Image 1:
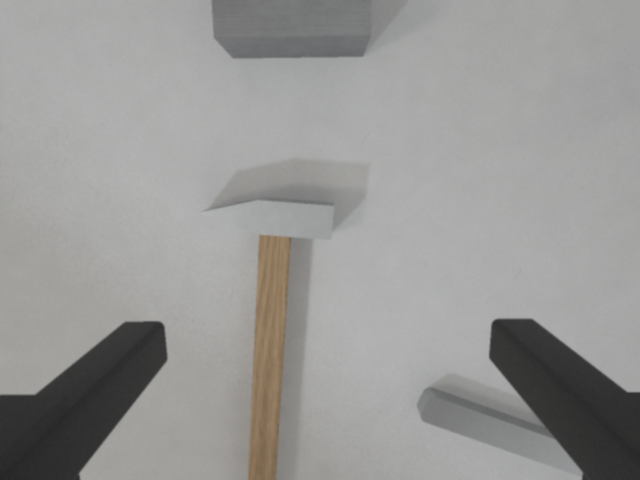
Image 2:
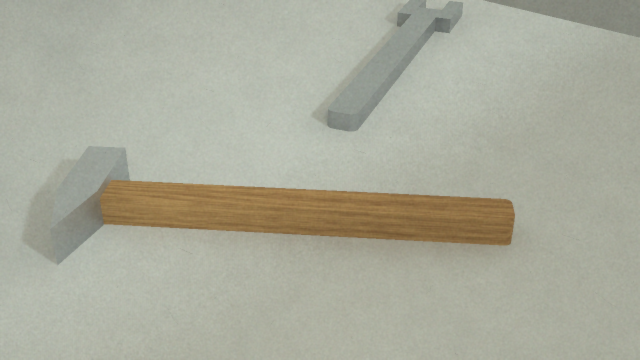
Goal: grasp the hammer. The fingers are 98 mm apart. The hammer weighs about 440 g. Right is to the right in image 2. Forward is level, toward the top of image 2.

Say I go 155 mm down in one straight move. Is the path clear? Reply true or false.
true
